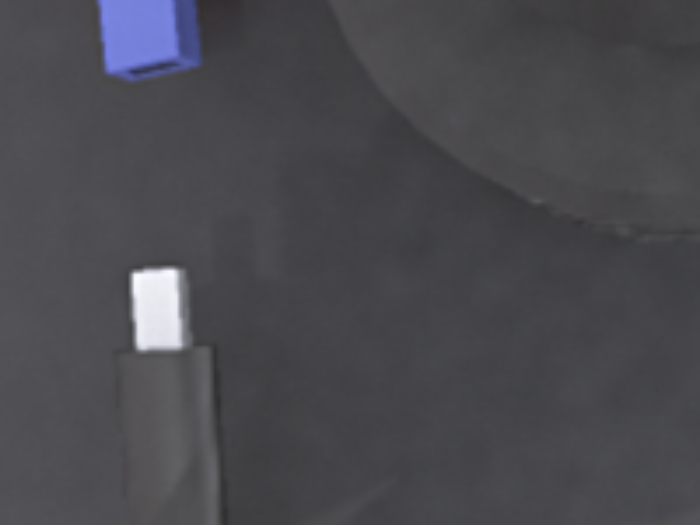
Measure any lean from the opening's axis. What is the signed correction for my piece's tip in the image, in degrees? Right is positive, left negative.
-2°
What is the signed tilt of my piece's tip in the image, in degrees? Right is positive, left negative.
2°
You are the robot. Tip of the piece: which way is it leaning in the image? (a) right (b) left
a
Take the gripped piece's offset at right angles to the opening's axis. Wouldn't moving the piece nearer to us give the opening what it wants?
No
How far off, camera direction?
4 mm too close to the camera.
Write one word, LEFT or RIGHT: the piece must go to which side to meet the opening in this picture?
RIGHT
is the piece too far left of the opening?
yes
